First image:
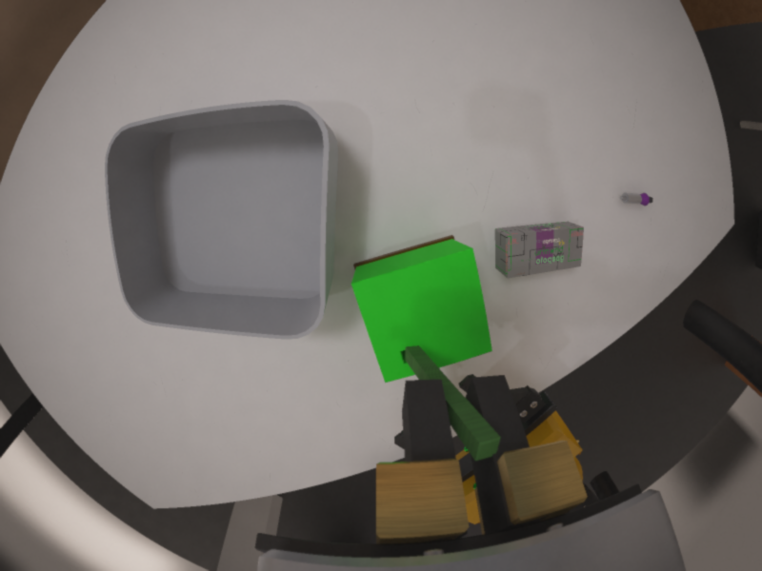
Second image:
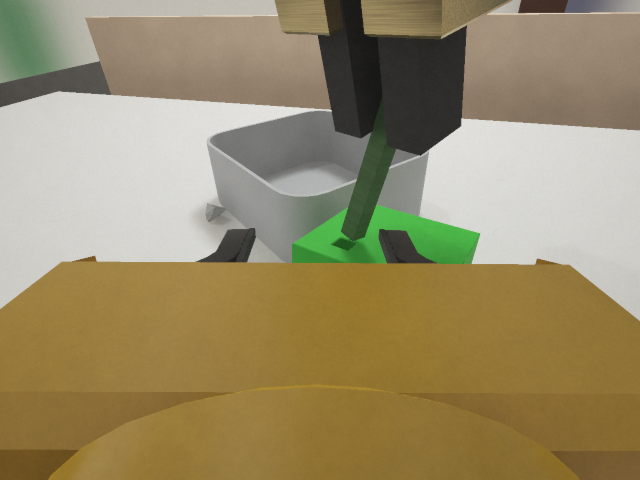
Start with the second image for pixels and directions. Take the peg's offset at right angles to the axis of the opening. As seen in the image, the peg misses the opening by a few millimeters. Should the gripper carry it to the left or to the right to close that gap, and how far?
To the left, 3.2 mm
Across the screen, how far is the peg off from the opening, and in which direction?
3.2 mm to the right
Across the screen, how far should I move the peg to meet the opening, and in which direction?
3.2 mm to the left
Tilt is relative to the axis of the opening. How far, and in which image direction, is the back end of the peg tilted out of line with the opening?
11° to the right
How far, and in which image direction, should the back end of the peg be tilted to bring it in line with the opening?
11° to the left
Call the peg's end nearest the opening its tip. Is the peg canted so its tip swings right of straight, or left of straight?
Left
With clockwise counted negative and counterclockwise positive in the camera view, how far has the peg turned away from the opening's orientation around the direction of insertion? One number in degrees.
-17°
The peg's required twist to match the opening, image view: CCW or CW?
CCW
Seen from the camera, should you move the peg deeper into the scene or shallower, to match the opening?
Shallower
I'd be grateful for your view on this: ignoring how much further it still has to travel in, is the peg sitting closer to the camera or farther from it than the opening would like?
farther
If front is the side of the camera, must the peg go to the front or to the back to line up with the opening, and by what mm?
To the front, 2.4 mm.
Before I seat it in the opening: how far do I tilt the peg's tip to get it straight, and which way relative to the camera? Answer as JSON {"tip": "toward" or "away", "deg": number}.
{"tip": "toward", "deg": 4}
